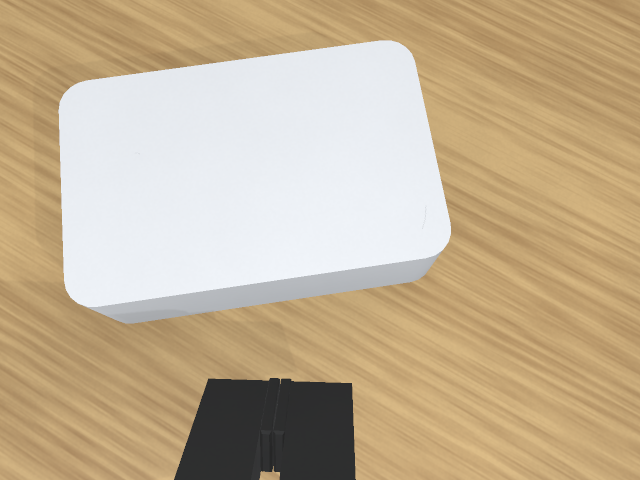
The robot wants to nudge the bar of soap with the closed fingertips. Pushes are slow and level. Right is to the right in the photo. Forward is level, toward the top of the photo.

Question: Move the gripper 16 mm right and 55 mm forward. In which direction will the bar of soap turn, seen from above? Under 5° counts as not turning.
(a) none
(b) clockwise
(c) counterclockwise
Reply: c
